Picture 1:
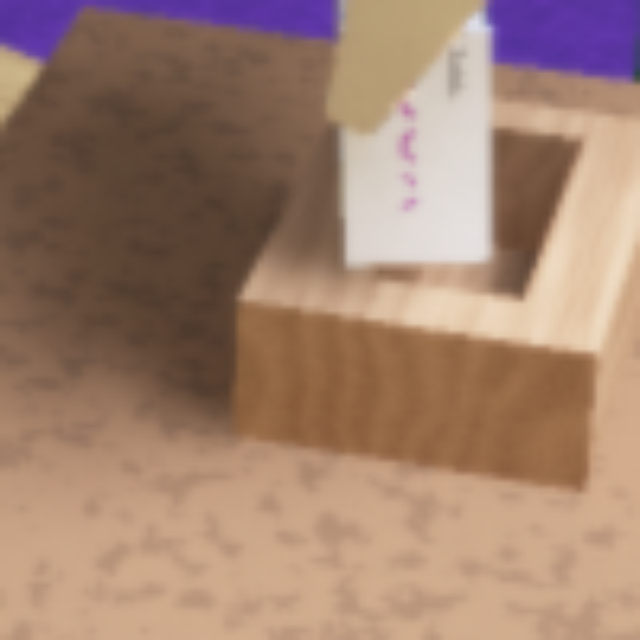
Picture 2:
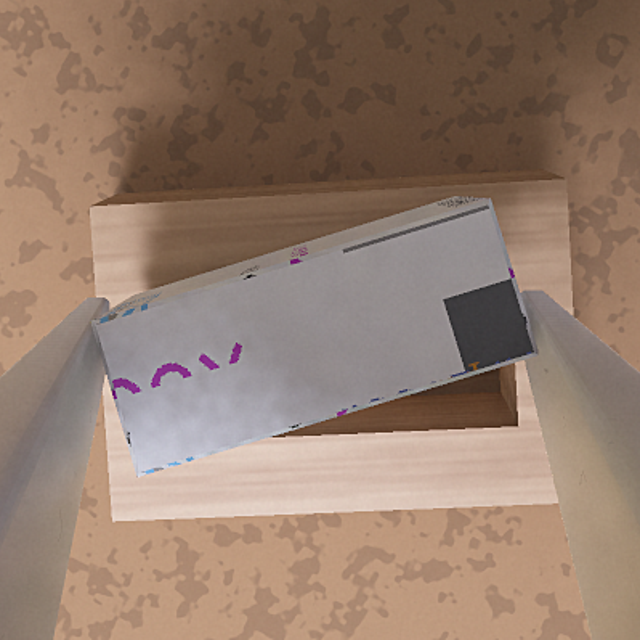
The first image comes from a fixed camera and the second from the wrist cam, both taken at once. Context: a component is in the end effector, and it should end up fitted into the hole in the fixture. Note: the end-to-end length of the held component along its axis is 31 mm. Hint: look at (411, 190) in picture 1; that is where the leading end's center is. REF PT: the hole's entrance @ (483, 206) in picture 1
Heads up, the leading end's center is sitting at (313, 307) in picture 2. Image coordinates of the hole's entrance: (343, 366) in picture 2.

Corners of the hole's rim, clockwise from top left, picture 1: (446, 119), (584, 139), (523, 300), (373, 278)
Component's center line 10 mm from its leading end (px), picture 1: (410, 117)
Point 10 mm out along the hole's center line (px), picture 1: (488, 135)
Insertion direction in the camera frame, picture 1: [-0.03, 0.90, 0.43]
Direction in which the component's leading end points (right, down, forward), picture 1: [0.04, 0.92, 0.38]
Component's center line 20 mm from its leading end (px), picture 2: (313, 326)
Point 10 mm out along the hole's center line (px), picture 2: (343, 385)
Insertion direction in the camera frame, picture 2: [0.06, -0.06, 1.00]
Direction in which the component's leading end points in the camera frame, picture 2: [0.03, 0.03, 1.00]
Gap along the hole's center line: 2.5 mm
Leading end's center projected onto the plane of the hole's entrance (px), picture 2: (313, 304)
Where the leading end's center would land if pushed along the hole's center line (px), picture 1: (410, 208)

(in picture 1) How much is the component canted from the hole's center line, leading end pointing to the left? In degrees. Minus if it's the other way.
-4

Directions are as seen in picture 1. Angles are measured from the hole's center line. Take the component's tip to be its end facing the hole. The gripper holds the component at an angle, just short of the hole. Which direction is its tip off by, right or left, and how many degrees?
Right, 4 degrees

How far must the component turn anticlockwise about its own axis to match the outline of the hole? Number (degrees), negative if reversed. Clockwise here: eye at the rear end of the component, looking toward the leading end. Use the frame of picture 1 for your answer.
-14

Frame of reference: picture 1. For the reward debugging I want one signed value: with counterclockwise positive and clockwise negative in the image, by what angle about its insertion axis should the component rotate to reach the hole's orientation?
-14°

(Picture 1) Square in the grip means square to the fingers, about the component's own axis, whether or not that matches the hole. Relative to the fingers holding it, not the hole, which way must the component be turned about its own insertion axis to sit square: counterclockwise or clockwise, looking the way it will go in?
Clockwise

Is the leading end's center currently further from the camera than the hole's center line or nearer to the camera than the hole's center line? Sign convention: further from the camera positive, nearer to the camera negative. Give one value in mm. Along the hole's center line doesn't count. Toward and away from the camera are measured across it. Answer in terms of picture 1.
-2.1

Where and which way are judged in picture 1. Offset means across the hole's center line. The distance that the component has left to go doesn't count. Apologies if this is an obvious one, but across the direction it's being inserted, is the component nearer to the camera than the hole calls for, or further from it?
nearer

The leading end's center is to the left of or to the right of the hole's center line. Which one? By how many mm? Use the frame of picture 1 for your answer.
9.1 mm left

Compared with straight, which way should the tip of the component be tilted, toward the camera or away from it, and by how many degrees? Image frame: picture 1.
Away from the camera, 3°

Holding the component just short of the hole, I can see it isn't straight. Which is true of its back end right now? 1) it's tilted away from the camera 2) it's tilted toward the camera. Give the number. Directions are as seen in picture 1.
1

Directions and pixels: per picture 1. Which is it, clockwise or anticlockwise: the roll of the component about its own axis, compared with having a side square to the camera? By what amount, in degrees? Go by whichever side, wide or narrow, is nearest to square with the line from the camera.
2 deg anticlockwise

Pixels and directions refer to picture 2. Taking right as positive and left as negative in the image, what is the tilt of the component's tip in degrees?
-2°

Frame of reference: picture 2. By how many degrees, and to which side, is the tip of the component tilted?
2° to the left

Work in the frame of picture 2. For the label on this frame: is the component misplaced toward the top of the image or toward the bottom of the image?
Top

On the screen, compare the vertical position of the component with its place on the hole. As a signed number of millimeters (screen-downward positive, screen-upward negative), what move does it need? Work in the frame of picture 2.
+8.5 mm
